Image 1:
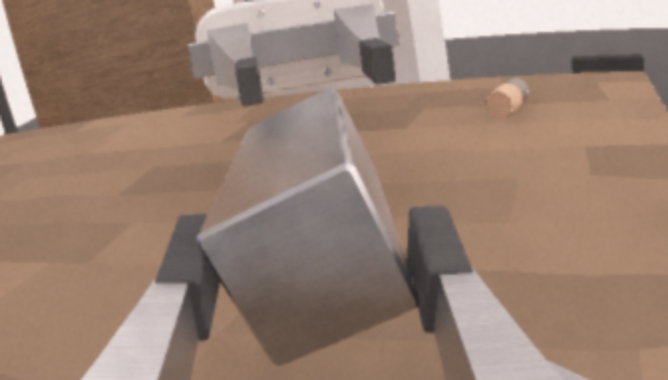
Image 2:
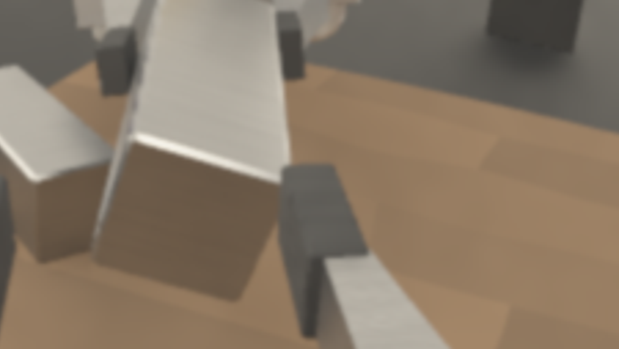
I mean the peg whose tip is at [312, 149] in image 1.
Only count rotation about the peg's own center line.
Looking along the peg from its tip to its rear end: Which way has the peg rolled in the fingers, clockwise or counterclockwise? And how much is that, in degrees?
25 degrees clockwise
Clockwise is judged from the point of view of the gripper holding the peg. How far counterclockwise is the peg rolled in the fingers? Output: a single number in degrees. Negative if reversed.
25
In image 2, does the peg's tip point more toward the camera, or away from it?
Toward
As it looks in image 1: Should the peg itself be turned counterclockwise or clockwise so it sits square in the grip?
Clockwise
